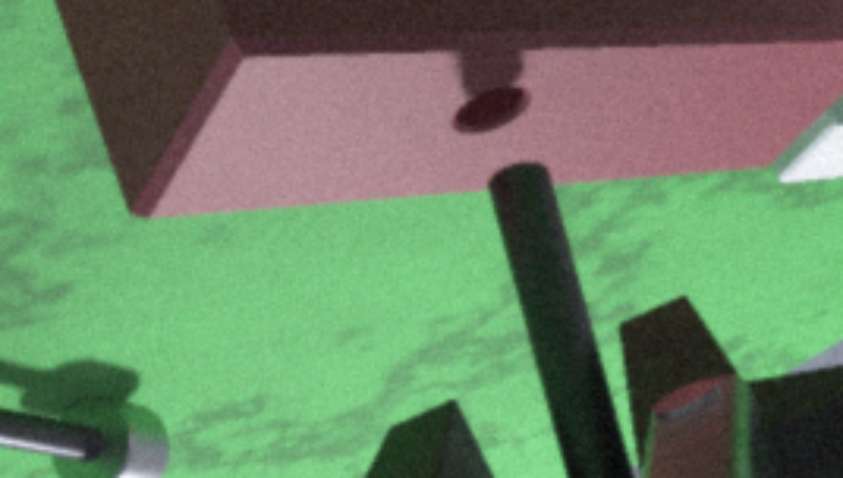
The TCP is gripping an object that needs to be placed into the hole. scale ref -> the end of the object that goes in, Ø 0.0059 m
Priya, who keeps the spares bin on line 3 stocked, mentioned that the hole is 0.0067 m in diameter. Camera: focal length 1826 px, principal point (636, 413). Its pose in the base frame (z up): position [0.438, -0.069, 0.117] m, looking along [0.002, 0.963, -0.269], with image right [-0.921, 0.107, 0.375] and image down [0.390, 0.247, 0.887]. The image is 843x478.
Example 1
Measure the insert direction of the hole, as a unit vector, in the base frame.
[0.00, 0.00, -1.00]

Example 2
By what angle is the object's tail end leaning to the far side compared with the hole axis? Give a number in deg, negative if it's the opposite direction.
1

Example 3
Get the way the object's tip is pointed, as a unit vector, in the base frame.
[-0.12, -0.02, -0.99]

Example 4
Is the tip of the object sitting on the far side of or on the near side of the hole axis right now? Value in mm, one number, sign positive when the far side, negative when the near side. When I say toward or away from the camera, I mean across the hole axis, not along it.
2.1

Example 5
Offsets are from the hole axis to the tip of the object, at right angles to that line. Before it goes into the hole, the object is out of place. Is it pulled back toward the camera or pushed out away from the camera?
Pushed out

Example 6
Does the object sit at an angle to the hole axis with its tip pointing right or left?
right

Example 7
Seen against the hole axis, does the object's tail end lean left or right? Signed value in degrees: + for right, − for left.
-7

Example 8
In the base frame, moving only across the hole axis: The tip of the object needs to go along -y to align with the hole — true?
yes

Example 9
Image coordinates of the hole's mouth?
(491, 110)

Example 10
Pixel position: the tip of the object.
(517, 174)

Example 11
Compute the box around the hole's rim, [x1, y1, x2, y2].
[457, 89, 525, 130]

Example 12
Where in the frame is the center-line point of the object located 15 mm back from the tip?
(558, 323)

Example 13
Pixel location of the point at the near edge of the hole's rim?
(485, 95)

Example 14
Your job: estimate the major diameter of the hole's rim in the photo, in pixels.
73 px

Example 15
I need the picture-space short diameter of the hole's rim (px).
32 px

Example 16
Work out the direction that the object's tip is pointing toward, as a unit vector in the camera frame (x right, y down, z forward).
[-0.26, -0.93, 0.25]

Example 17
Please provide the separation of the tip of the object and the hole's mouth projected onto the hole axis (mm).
5.9 mm

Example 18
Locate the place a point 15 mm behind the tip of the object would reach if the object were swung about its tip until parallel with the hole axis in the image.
(576, 316)

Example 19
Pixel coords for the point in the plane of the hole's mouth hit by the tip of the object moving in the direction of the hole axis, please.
(494, 120)

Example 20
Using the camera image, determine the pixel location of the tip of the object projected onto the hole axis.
(514, 165)
